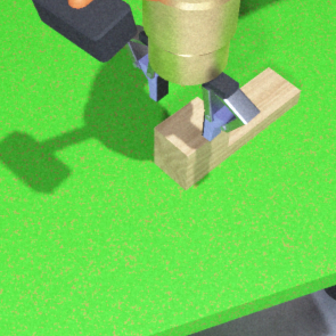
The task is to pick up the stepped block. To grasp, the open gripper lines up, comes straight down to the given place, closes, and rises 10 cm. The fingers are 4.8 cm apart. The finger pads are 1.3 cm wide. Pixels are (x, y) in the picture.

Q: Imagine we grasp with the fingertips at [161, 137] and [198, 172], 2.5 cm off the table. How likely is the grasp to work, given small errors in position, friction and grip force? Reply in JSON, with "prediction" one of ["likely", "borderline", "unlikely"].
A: {"prediction": "likely"}
